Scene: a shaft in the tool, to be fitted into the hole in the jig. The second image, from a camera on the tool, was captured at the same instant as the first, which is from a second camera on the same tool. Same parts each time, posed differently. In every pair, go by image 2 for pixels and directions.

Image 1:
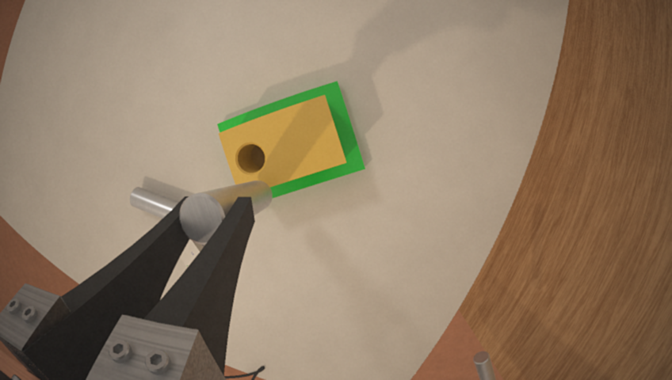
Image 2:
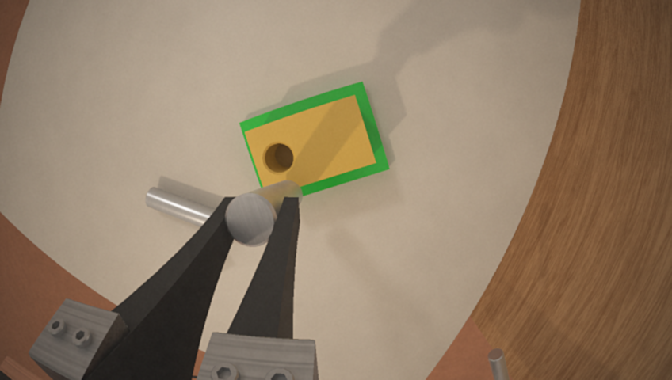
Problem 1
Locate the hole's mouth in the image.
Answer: (278, 158)
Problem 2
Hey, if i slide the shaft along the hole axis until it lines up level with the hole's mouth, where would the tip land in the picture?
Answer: (290, 192)
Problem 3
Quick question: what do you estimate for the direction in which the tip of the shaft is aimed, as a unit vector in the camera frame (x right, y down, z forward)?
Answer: [-0.01, -0.09, 1.00]

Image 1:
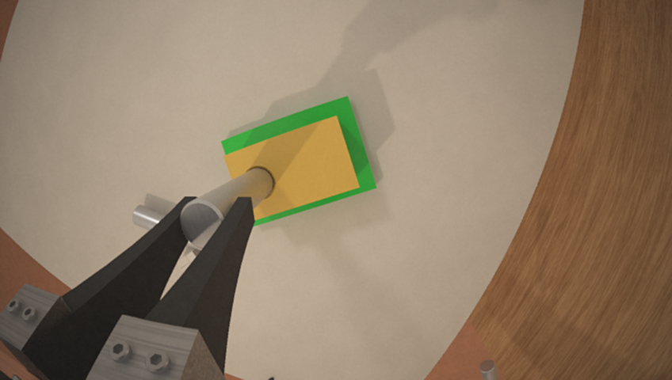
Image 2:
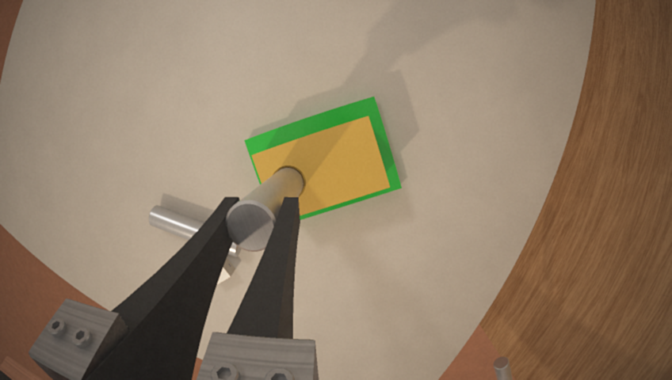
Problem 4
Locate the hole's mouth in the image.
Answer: (288, 182)
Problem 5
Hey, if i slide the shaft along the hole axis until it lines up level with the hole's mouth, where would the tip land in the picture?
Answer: (288, 182)
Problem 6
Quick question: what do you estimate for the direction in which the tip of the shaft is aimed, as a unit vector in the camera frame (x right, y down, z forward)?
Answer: [0.00, -0.21, 0.98]
